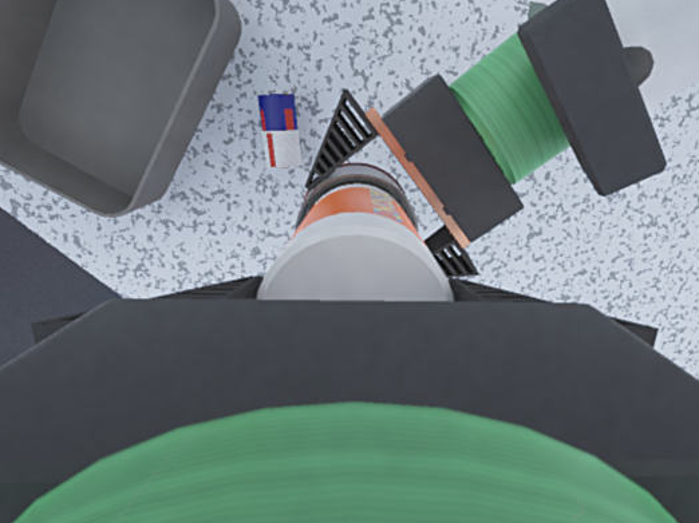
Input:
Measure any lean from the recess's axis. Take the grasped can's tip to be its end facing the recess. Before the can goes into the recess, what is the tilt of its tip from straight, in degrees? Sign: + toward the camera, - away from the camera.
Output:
-3°
